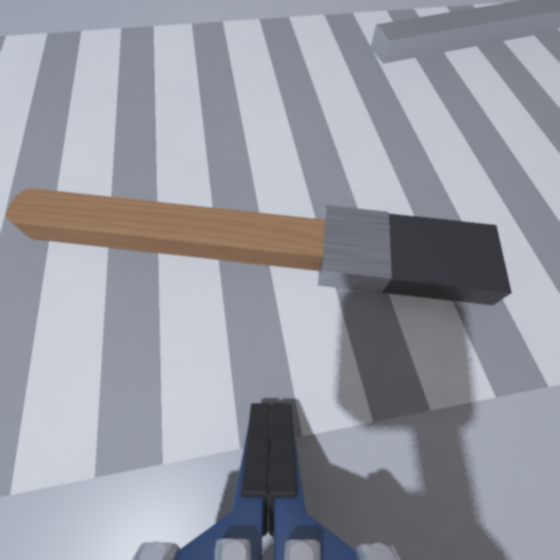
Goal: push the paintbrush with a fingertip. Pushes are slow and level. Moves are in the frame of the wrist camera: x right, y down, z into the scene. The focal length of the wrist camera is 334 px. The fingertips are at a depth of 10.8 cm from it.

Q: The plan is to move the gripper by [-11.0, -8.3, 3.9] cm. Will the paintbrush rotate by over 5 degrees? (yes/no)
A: yes
